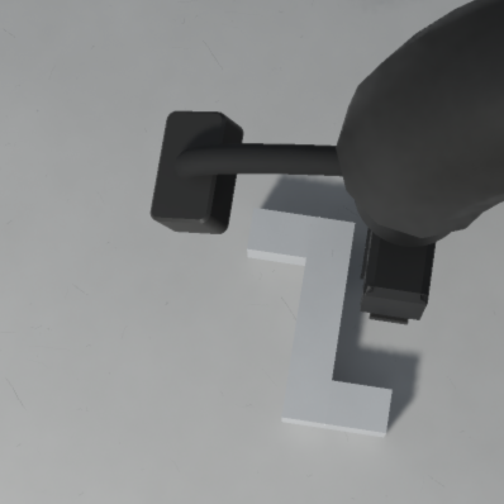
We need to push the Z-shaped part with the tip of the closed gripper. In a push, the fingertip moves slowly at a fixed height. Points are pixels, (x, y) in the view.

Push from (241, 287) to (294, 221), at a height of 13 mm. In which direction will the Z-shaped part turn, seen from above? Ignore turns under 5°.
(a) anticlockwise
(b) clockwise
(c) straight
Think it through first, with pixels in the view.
In the view, it goes mostly up.
The center of mass is at (318, 322).
The push's line passes left of the center of mass.
Pushing up, left of the center of mass, turns it clockwise.
Answer: b
